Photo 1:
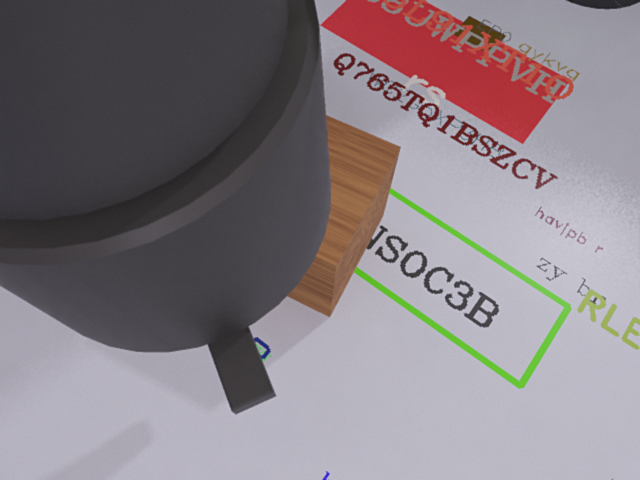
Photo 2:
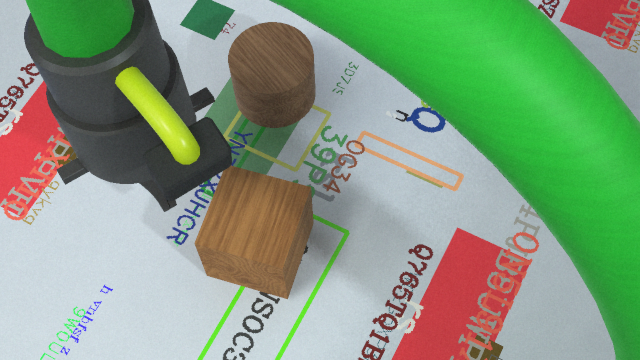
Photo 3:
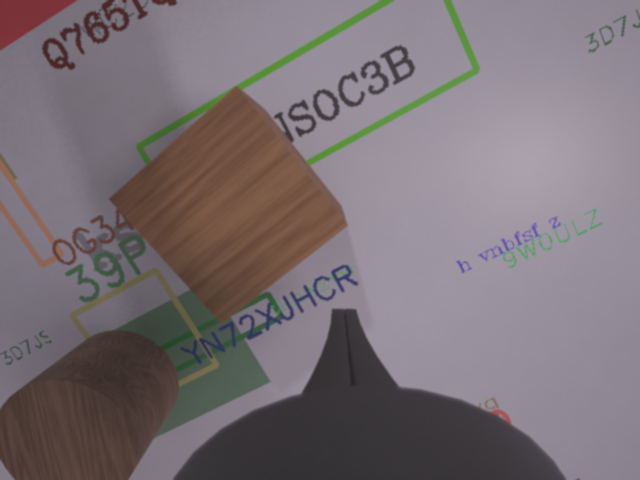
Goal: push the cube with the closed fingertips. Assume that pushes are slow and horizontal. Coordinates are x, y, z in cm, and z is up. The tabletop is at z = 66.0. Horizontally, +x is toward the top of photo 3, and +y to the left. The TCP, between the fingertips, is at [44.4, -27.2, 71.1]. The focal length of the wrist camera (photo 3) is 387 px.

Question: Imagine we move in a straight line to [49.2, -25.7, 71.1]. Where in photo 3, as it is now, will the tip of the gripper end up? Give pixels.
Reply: [306, 198]

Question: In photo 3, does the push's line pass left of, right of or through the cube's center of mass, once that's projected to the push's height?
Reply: Right of it

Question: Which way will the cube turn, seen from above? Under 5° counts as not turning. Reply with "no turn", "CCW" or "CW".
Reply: CCW
